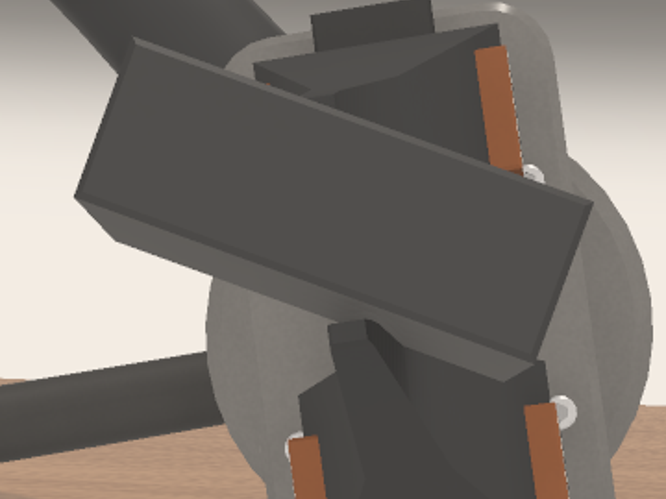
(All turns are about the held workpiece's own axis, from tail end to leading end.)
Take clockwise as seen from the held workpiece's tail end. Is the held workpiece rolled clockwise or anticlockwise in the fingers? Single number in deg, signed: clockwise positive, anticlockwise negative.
-28
